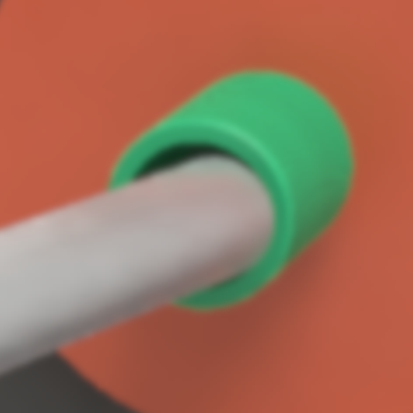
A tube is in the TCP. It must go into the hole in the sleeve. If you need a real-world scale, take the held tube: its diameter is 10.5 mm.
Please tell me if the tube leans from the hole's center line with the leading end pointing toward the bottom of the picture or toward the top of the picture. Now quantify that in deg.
3° down

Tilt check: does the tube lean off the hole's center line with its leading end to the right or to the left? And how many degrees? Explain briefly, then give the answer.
Leading end at [217, 217]
30 mm back along its center line: [83, 268]
If it were straight, that would be at [131, 288]
The difference has a component of 49.7 px to the left
At about 11.72 px/mm, that's 49.7 / 11.72 = 4.2 mm
Its back end leans asin(4.2 / 30) = 8° that way, so its leading end points to the right
=> 8° right

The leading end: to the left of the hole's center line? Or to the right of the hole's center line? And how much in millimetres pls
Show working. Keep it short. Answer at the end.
Leading end at [217, 217], hole at [197, 215]
Gap along the axis ≈ 0.9 mm
Pushed straight in, it lands at [219, 215]
Its miss has a component of 22.2 px to the right
Scale that way ≈ 11.06 px/mm
Offset = 22.2 / 11.06 = 2.0 mm
=> 2.0 mm right
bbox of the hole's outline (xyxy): [124, 140, 271, 289]
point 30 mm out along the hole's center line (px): [110, 285]
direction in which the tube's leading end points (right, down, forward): [0.42, -0.05, 0.91]
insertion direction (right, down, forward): [0.29, -0.10, 0.95]
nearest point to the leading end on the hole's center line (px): [195, 217]
